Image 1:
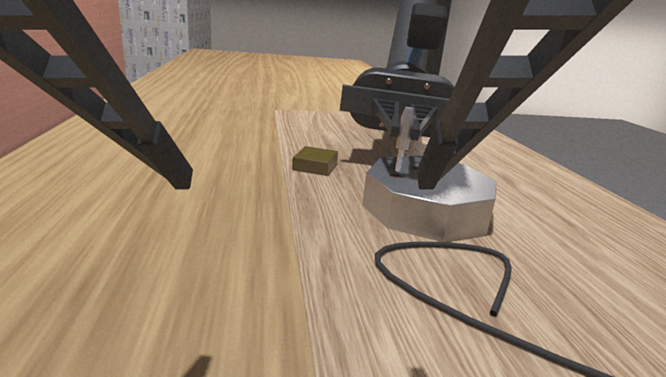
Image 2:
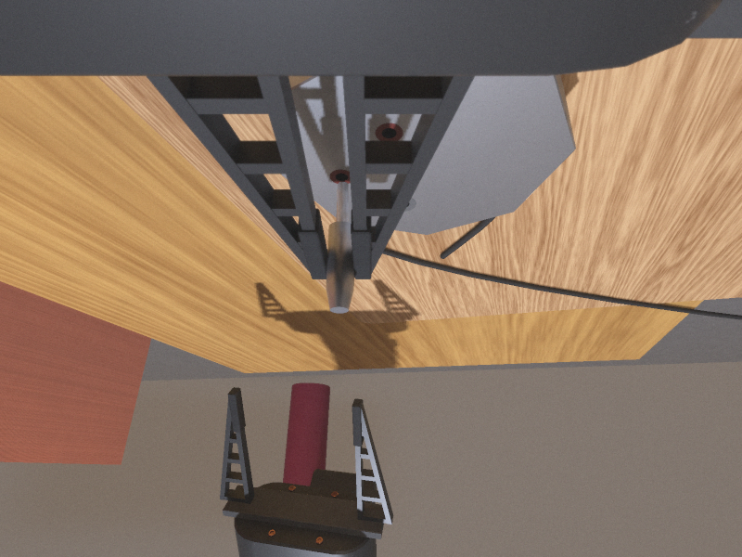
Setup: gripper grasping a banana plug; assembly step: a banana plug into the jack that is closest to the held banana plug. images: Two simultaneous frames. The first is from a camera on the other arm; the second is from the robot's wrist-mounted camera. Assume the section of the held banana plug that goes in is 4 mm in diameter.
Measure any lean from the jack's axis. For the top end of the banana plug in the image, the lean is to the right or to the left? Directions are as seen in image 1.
right

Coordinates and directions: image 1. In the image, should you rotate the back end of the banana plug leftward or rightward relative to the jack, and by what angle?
Leftward, 2°

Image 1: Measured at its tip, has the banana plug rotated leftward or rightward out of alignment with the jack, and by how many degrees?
Leftward, 2°

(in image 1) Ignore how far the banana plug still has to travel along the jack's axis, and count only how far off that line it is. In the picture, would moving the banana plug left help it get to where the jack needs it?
Yes
